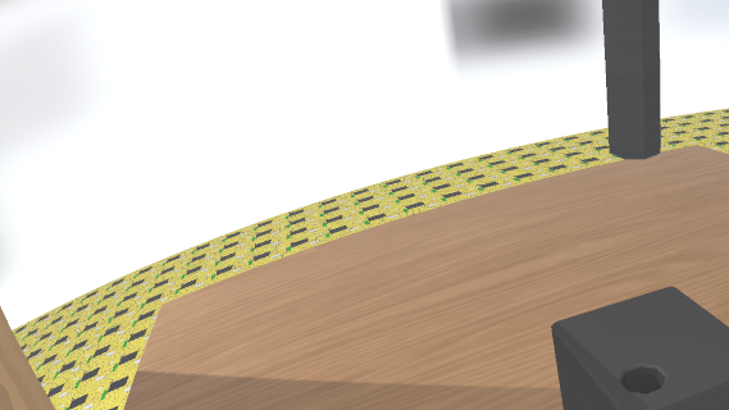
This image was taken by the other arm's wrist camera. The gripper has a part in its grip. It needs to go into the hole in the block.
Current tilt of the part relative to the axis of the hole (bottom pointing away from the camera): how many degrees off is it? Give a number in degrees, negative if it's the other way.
5
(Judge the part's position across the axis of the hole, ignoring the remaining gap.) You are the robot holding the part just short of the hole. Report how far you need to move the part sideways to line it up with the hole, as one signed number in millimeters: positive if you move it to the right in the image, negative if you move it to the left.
-1 mm
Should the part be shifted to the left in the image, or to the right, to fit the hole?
It should be shifted to the left.
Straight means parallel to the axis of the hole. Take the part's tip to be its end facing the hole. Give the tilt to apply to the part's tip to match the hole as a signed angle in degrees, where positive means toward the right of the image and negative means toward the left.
+2°
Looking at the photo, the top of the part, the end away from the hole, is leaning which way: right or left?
right
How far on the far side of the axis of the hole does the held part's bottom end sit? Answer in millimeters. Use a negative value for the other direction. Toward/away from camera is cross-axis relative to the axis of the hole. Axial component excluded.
0
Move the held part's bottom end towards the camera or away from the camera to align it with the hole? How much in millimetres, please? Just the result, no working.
0 mm
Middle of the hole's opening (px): (643, 378)
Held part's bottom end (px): (635, 152)
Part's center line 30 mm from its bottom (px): (631, 22)
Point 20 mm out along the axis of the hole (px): (640, 317)
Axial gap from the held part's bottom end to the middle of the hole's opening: 64 mm
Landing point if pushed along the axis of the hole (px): (645, 377)
